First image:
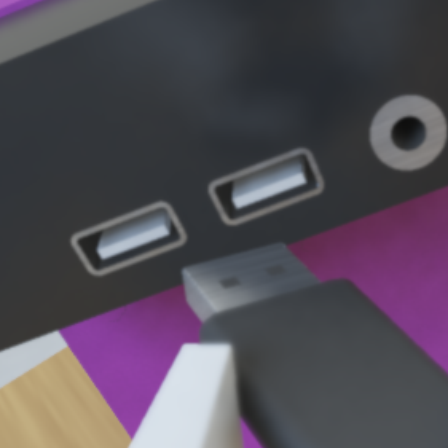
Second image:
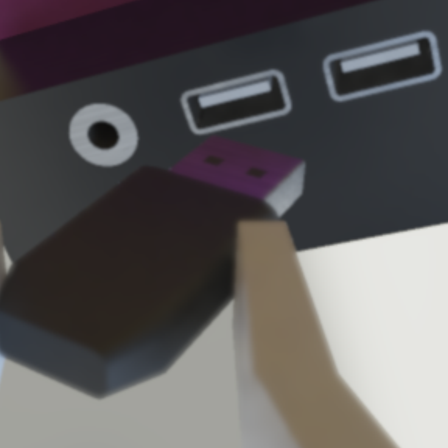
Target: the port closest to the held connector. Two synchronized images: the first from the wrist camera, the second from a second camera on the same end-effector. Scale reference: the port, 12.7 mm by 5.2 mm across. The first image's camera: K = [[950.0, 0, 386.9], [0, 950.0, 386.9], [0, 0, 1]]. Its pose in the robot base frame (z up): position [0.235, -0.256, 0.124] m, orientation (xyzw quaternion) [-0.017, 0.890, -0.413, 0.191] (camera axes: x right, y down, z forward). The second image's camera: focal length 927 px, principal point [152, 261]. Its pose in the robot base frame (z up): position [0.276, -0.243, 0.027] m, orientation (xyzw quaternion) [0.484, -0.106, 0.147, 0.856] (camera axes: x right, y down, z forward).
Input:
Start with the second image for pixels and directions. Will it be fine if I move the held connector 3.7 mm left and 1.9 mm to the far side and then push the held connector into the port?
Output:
Not yet. Swing the held connector's rear end 23° right, pivoting on its tip. Roll it 19° counterclockwise, as seen from its rear end. Then make that move, and slide it straight in.
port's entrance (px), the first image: [266, 187]
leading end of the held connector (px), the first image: [234, 271]
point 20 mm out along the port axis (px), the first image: [268, 262]
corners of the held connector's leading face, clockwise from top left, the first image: [181, 267], [282, 241], [284, 275], [186, 302]
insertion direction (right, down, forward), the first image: [-0.11, -0.59, 0.80]
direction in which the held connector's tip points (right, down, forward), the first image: [-0.49, -0.52, 0.69]
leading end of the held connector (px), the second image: [256, 163]
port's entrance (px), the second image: [235, 102]
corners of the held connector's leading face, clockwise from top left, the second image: [212, 133], [306, 159], [302, 194], [210, 167]
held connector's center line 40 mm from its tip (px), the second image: [46, 353]
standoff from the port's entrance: 18.8 mm
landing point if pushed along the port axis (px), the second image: [265, 94]
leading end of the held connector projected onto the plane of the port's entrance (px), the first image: [237, 200]
